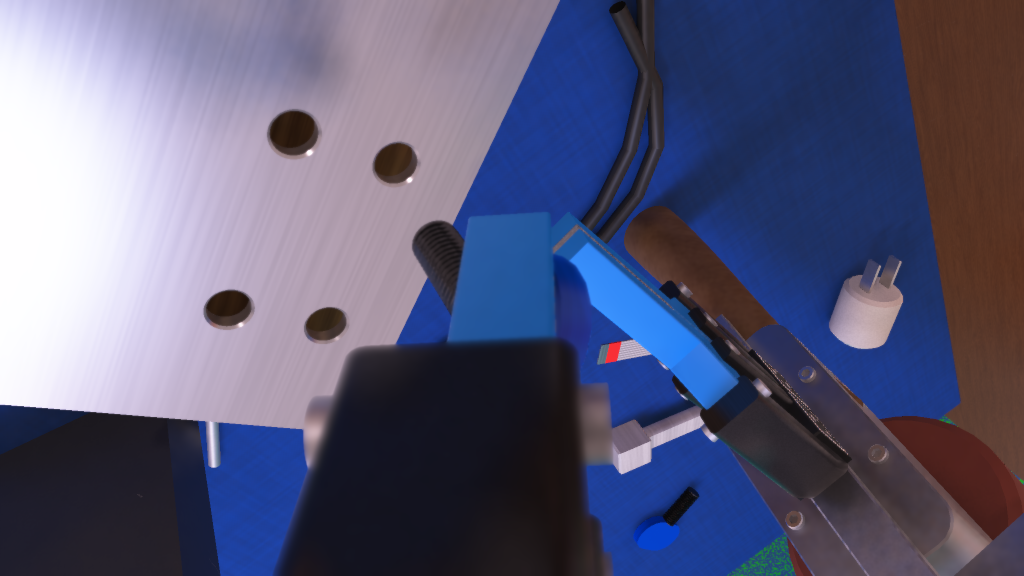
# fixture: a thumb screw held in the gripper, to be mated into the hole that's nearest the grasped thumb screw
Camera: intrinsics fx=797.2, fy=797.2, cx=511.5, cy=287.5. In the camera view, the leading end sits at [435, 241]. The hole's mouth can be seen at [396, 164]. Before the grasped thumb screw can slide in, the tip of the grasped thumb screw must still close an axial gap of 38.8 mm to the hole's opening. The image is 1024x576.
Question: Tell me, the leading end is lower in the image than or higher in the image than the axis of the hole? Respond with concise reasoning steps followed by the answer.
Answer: Leading end at [435, 241], hole at [396, 164]
Gap along the axis ≈ 38.8 mm
Pushed straight in, it lands at [372, 142]
Its miss has a component of 26.5 px toward the top of the picture
Scale that way ≈ 4.57 px/mm
Offset = 26.5 / 4.57 = 5.8 mm
=> higher

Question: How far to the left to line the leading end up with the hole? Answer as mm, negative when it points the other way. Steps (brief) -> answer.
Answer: Leading end at [435, 241], hole at [396, 164]
Gap along the axis ≈ 38.8 mm
Pushed straight in, it lands at [372, 142]
Its miss has a component of 22.3 px to the left
Scale that way ≈ 4.95 px/mm
Offset = 22.3 / 4.95 = 4.5 mm
=> -4.5

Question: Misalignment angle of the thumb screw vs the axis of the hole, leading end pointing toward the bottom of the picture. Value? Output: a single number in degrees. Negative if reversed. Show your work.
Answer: Leading end at [435, 241]
10 mm back along its center line: [455, 272]
If it were straight, that would be at [456, 274]
The difference has a component of 2.4 px toward the top of the picture
At about 5.44 px/mm, that's 2.4 / 5.44 = 0.4 mm
Its back end leans asin(0.4 / 10) = 2° that way, so its leading end points toward the bottom of the picture
=> 2
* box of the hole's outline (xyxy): [375, 144, 418, 184]
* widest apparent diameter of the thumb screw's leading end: 48 px
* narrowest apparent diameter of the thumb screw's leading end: 40 px
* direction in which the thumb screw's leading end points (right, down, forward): [-0.38, -0.51, 0.77]
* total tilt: 3°
